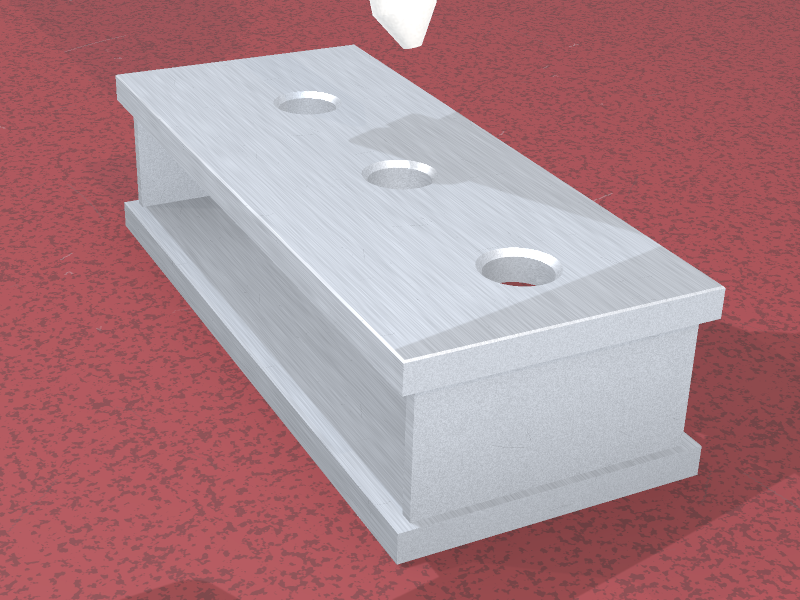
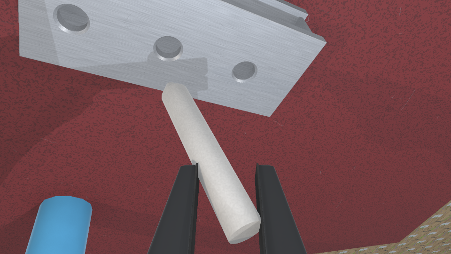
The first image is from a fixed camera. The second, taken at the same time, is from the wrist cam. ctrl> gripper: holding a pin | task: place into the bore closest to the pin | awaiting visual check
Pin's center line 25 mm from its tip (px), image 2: (186, 116)
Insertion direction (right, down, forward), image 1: [-0.03, 0.88, 0.47]
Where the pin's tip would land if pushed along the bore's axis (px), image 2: (169, 53)

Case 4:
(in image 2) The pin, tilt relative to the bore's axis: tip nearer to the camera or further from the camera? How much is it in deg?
2 deg further

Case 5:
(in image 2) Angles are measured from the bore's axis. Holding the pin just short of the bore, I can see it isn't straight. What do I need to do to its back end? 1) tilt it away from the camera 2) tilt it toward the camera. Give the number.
1

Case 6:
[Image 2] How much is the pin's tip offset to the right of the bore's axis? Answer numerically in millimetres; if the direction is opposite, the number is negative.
+1
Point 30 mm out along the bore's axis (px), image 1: (404, 42)
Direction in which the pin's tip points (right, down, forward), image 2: [-0.42, -0.67, 0.61]
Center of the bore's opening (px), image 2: (168, 49)
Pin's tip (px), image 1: (412, 46)
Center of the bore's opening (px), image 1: (400, 174)
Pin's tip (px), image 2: (169, 85)
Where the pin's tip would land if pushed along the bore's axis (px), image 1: (408, 169)
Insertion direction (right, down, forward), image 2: [-0.14, -0.74, 0.66]
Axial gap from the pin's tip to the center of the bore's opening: 28 mm

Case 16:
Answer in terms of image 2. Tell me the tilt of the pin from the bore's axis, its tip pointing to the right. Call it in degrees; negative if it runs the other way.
-17

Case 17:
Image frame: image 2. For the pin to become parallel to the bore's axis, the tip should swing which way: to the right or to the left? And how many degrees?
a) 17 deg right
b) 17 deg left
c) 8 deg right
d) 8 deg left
a

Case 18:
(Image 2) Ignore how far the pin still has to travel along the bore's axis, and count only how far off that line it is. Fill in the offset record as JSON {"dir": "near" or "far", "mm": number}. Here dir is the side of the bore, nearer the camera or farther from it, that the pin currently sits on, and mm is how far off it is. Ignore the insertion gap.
{"dir": "far", "mm": 3}

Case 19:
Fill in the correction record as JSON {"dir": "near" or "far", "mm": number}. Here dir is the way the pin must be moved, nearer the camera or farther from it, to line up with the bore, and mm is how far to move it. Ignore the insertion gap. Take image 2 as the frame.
{"dir": "near", "mm": 3}

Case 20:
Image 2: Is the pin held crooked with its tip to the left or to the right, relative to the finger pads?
Left
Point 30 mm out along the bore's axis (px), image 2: (168, 82)

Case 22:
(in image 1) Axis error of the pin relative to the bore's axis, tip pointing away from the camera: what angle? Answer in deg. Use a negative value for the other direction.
-10

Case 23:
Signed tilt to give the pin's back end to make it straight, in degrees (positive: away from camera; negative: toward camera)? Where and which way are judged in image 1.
-10°

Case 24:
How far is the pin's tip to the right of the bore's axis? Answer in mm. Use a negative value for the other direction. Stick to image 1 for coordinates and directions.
+2

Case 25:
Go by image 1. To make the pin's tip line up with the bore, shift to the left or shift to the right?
Left
